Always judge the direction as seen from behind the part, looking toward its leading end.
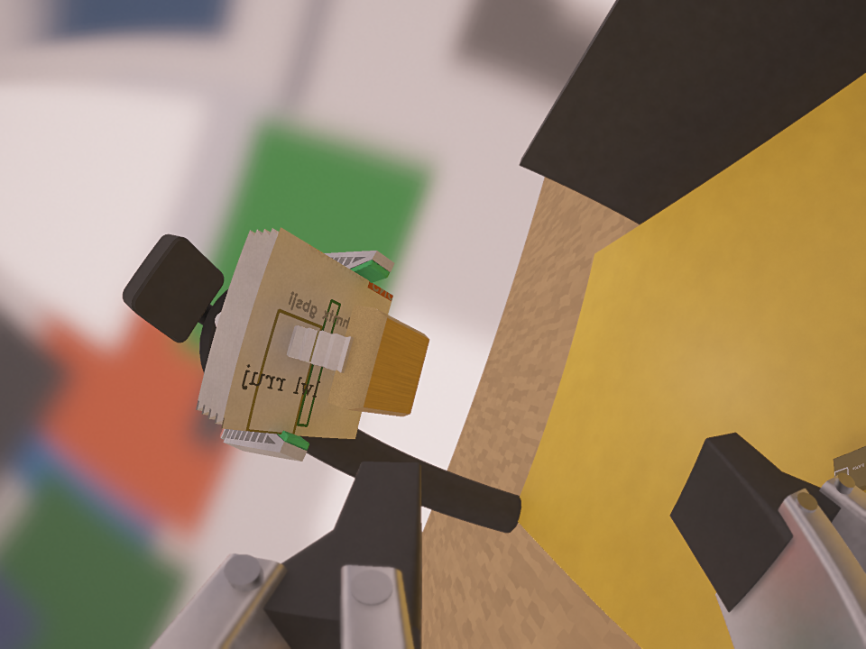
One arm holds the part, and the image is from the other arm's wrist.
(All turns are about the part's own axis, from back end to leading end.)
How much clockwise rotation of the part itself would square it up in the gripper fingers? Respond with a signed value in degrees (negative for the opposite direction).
-12
